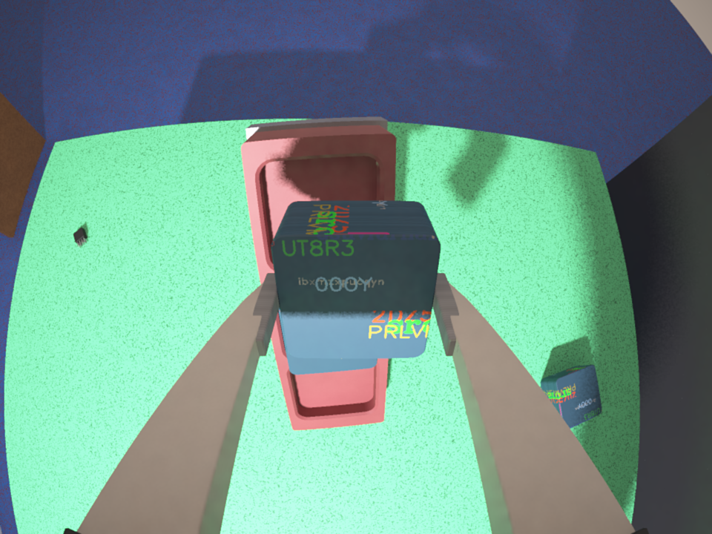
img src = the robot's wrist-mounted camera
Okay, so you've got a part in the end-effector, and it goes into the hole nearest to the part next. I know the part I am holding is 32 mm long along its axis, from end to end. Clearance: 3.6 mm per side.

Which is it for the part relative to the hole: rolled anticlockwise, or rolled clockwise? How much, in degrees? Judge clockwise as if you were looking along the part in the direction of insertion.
1° clockwise
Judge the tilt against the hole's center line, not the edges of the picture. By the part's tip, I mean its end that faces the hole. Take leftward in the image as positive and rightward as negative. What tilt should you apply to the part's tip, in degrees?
7°
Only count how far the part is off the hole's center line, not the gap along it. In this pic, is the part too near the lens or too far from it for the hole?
Too far
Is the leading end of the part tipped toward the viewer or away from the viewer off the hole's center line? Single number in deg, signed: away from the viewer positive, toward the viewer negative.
-1
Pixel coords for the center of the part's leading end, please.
(356, 261)
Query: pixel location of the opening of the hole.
(322, 216)
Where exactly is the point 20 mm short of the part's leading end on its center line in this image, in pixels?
(356, 287)
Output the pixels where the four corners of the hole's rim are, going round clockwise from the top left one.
(256, 163), (380, 156), (379, 263), (271, 271)
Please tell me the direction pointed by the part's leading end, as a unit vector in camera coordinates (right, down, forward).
[0.00, -0.53, 0.85]
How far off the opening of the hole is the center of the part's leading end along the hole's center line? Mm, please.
46 mm
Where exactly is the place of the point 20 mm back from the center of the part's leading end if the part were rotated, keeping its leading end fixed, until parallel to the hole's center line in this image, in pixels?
(362, 285)
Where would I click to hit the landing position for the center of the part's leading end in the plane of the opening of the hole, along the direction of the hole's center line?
(345, 221)
